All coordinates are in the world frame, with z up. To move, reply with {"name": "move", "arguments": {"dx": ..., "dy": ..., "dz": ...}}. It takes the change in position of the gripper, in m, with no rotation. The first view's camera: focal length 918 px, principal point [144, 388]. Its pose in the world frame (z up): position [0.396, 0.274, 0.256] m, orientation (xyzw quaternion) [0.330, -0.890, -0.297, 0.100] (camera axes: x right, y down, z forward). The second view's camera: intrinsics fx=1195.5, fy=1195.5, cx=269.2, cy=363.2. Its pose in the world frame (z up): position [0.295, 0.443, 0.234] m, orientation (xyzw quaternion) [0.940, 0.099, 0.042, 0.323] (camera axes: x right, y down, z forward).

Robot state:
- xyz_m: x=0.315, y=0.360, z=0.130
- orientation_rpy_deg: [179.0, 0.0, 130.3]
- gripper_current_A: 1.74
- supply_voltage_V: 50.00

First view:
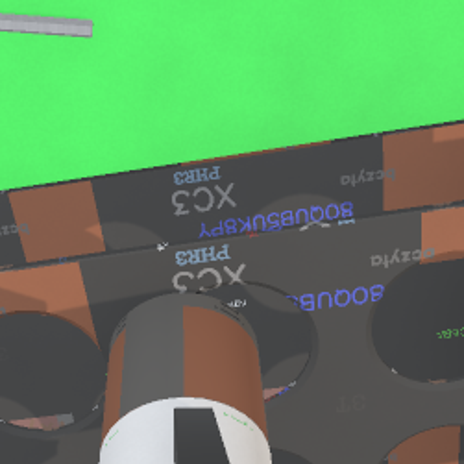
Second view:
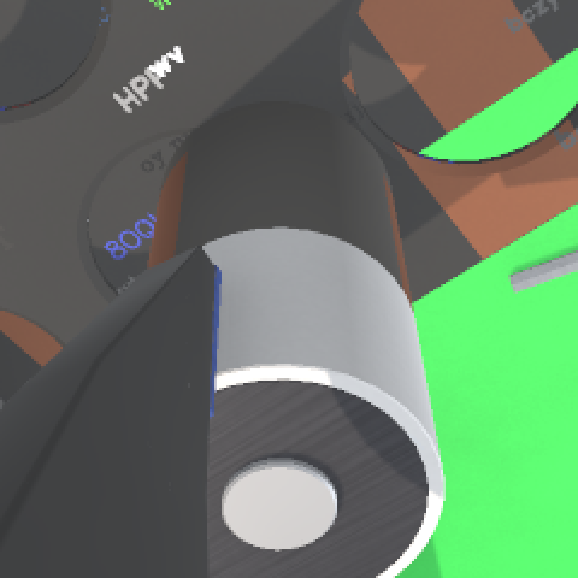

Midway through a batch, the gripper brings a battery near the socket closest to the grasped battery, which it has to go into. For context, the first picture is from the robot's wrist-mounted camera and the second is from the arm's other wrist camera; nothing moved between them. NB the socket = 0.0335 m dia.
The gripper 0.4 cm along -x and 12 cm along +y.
{"name": "move", "arguments": {"dx": -0.004, "dy": 0.120, "dz": 0.000}}
